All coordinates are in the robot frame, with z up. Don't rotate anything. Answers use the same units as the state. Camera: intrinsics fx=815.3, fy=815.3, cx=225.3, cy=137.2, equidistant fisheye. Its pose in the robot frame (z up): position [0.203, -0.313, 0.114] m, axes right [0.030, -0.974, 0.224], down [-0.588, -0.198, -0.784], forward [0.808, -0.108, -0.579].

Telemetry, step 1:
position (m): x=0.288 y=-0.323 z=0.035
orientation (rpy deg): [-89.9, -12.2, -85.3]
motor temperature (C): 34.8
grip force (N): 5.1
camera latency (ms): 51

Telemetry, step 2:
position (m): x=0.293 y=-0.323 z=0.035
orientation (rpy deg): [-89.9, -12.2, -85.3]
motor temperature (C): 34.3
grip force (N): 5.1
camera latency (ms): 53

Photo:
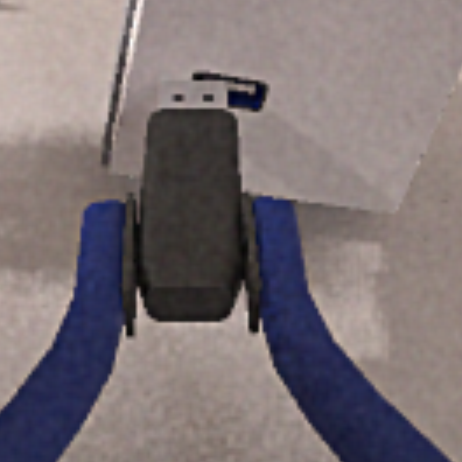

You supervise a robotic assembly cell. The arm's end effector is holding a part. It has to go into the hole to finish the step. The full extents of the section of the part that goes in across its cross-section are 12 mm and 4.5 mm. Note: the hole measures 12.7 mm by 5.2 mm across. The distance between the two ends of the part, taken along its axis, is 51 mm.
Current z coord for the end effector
0.035 m
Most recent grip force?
5.1 N
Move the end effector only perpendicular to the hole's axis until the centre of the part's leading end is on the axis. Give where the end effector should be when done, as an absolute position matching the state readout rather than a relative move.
x=0.293 y=-0.329 z=0.036
